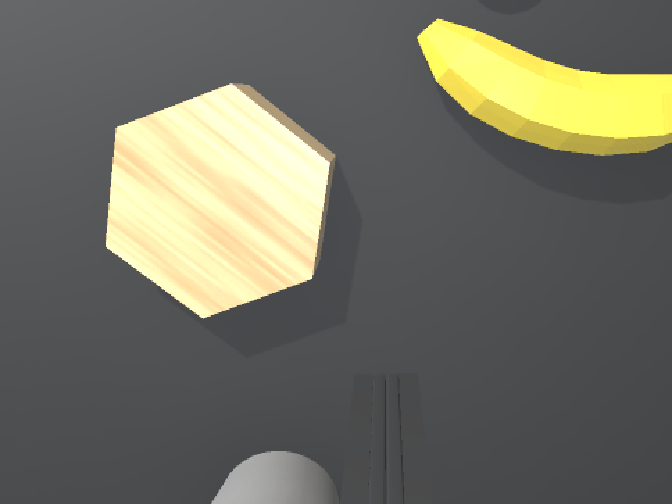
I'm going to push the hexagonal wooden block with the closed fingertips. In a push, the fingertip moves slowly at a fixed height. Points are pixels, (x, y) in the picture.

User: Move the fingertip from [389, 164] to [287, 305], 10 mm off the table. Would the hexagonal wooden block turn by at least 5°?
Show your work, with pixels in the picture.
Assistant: In the picture, it goes mostly down.
The center of mass is at [226, 198].
The push's line passes right of the center of mass.
Pushing down, right of the center of mass, turns it clockwise.
Answer: Yes
